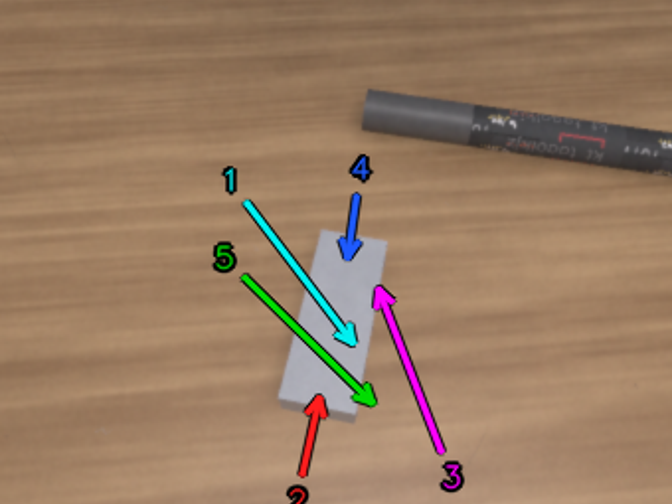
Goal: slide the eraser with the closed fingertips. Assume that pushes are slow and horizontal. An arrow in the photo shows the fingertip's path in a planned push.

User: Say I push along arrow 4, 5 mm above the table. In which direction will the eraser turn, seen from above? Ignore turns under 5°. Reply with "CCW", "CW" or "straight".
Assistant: straight
